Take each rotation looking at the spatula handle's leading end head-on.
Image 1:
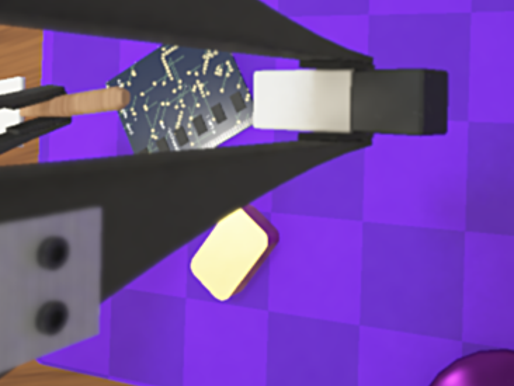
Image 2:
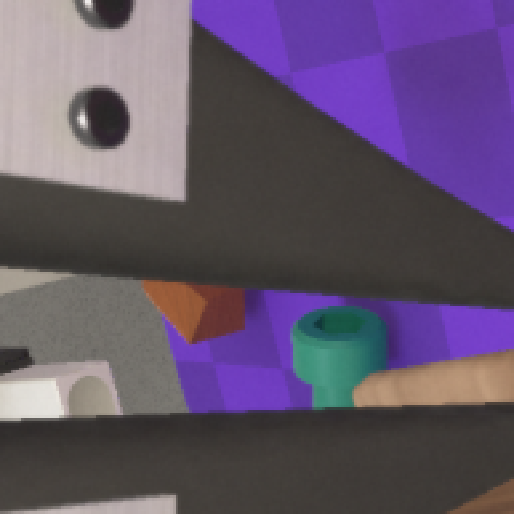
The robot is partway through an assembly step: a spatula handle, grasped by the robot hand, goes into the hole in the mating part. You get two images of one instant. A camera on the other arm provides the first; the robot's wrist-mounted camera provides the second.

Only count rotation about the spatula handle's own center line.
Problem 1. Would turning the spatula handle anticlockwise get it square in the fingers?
Yes
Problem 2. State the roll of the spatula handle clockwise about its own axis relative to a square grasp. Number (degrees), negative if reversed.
+20
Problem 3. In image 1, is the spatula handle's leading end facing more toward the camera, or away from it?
Toward
